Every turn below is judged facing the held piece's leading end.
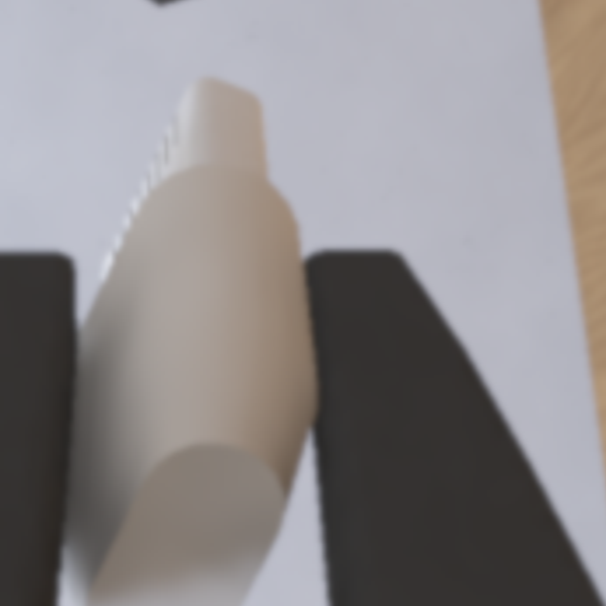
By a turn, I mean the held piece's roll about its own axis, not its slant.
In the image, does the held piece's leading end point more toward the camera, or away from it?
Away
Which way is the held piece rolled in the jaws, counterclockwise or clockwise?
Counterclockwise
